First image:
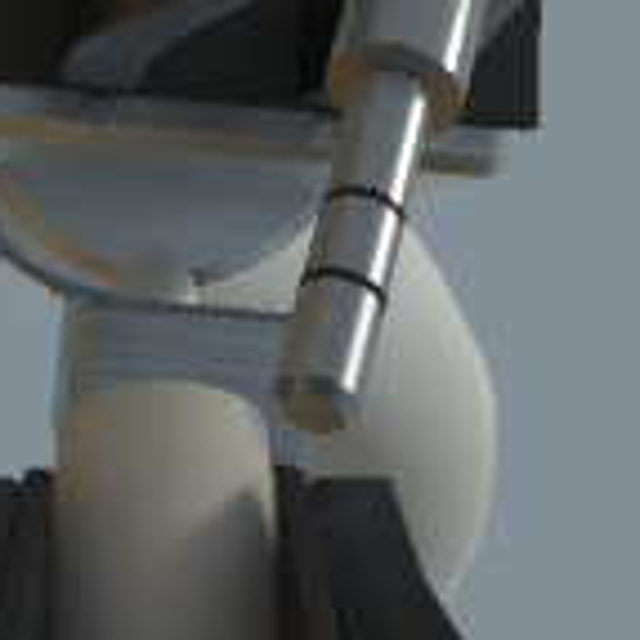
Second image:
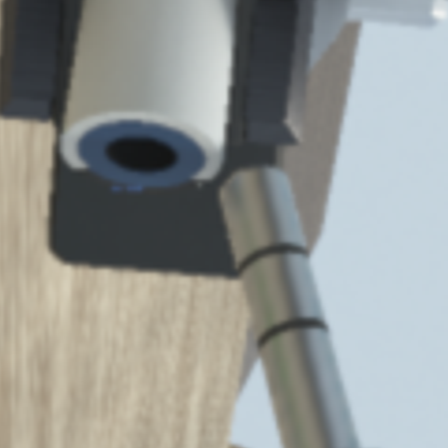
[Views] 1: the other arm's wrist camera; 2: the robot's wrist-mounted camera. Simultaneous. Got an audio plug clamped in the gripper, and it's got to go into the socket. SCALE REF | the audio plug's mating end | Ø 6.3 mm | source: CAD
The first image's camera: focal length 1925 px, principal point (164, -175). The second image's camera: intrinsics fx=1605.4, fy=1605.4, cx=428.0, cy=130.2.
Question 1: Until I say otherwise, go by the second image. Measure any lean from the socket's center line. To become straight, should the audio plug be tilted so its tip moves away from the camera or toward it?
It should be tilted so its tip moves toward the camera.
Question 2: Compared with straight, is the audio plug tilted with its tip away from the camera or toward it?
It's tilted with its tip away from the camera.
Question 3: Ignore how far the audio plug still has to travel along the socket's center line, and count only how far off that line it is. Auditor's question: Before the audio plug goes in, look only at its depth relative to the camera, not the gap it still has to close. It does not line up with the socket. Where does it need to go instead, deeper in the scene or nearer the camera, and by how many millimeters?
Nearer the camera, 1 mm
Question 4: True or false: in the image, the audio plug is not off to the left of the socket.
True
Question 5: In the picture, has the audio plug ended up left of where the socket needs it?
No
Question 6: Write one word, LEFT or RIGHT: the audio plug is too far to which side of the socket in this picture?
RIGHT
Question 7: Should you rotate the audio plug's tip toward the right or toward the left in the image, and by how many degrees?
Toward the right, 16°
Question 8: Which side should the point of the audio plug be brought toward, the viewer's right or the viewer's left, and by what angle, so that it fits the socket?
The viewer's right, 16°
